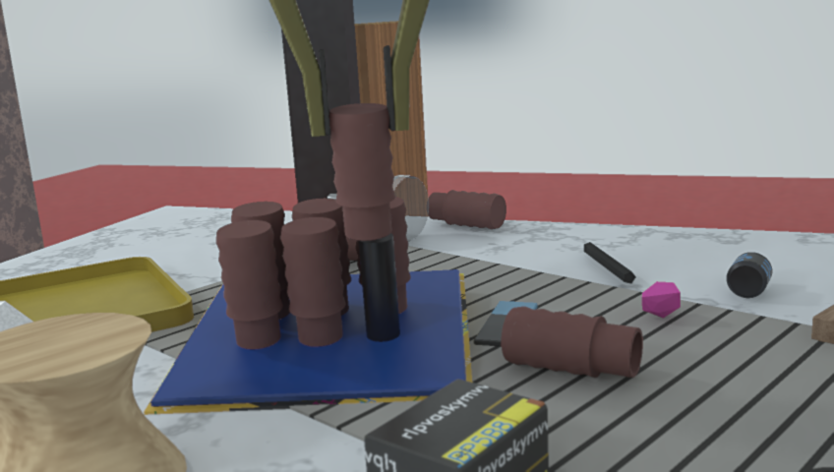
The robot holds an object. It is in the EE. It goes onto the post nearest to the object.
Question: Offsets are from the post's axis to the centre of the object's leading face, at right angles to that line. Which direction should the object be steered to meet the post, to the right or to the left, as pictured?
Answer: It should be steered to the right.
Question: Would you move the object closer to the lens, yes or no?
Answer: No
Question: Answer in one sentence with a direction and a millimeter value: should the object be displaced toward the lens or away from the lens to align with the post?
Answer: It should be displaced 5 mm away from the lens.
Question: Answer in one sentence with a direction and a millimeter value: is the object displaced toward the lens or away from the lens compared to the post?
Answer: It is displaced 5 mm toward the lens.
